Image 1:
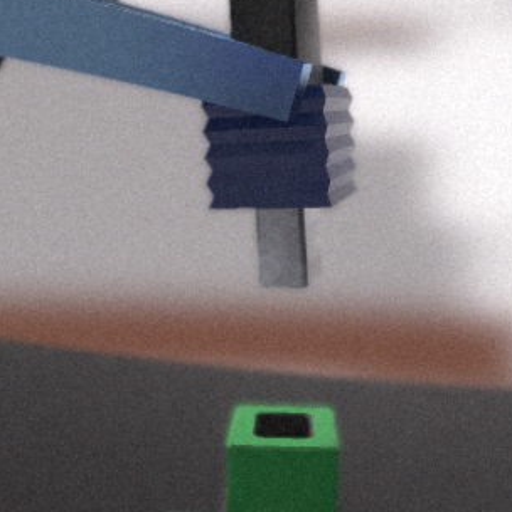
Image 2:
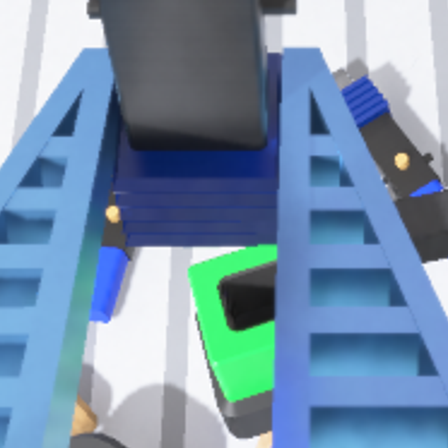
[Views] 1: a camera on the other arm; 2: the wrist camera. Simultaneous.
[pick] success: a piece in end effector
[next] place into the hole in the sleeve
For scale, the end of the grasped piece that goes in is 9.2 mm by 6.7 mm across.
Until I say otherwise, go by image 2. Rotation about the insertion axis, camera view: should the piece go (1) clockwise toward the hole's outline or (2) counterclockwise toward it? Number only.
2
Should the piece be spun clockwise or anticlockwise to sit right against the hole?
anticlockwise
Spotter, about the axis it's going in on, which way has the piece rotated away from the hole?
Clockwise
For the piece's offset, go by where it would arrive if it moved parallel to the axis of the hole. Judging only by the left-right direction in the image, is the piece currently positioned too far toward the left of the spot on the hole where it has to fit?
Yes
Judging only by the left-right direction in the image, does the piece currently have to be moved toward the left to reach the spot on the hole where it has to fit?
No
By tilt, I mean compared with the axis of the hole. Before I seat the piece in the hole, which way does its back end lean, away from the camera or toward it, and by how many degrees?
Toward the camera, by 5 degrees.
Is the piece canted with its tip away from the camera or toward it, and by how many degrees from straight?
Tip away from the camera, 5°
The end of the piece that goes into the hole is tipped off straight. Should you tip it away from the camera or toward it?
toward
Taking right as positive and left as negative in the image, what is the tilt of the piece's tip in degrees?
-5°
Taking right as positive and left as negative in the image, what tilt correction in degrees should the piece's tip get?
5°
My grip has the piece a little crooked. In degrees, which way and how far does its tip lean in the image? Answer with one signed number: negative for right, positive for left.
5°
